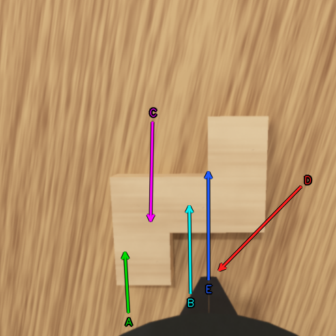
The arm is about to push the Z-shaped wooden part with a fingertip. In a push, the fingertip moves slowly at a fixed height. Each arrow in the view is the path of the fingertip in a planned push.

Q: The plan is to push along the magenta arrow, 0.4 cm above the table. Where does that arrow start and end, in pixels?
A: From (152, 122) to (150, 220)

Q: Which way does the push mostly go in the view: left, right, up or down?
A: down

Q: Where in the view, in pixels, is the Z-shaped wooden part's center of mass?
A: (189, 202)

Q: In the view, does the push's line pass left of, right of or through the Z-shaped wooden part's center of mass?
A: Left of it

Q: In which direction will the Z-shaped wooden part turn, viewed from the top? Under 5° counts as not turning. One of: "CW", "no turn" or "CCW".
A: CCW
